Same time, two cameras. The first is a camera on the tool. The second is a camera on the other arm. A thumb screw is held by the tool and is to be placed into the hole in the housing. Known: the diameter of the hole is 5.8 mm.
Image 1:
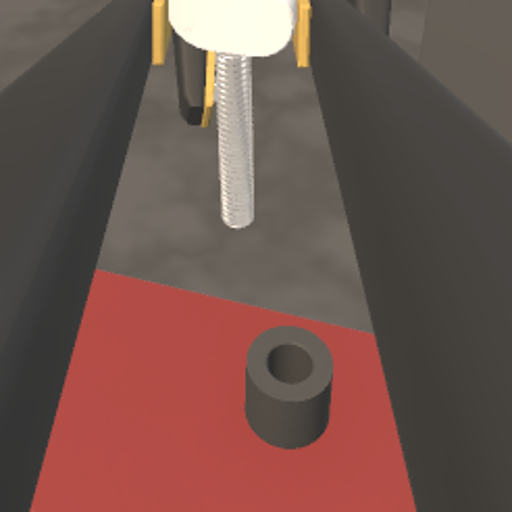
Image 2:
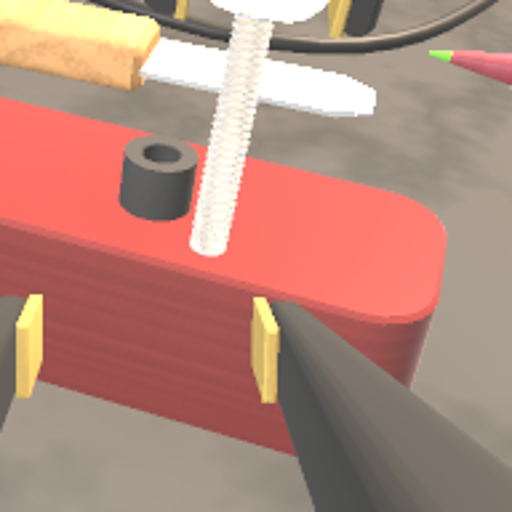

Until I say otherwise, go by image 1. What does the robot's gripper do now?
Swing the thumb screw's tail end 5° further from the camera, pivoting on its tip. Move the thumb screw 0.0079 m to the right and 0.0244 m nearer to the camera. Then push it straight in.

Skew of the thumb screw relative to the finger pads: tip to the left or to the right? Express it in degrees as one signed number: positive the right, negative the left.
2
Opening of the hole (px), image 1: [289, 362]
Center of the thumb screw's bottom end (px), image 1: [237, 216]
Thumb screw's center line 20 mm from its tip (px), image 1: [234, 116]
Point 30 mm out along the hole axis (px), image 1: [300, 176]
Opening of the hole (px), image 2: [161, 153]
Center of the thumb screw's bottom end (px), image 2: [207, 247]
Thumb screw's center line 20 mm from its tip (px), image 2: [236, 107]
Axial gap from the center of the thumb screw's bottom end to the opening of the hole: 0.0004 m
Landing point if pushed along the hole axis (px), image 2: [206, 250]
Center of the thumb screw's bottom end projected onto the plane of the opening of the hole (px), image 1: [237, 218]
